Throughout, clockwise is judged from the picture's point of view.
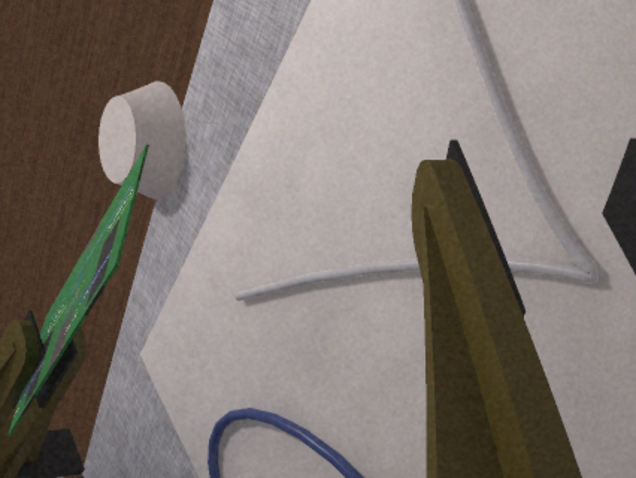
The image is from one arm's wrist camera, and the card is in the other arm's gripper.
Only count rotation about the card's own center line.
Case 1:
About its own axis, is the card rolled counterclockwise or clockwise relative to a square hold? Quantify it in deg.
Clockwise, 31°
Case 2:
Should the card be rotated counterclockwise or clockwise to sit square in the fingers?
Counterclockwise
